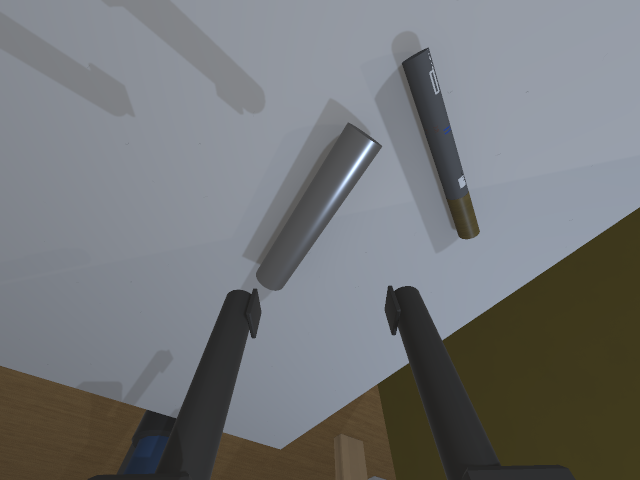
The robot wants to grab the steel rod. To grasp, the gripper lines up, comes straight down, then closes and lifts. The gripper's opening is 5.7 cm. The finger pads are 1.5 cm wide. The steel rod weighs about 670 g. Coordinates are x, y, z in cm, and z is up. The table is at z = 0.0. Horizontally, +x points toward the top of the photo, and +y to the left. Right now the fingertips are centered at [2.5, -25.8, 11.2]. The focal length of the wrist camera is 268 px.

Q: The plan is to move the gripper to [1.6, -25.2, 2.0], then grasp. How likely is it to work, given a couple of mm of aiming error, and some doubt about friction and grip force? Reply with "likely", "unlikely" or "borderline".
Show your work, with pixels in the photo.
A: Open fingertips: [274, 223] and [349, 221]
Their height above the table: 2.0 cm
Way in: clear.
The fingers overlap it by 0.8 cm from their tips.
They meet a corner or a slope.
That's too steep for friction to hold.
Answer: unlikely

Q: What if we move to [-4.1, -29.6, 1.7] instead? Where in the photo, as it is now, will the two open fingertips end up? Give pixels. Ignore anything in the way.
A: [331, 277] and [395, 276]

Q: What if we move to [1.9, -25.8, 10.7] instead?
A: [262, 302] and [382, 299]
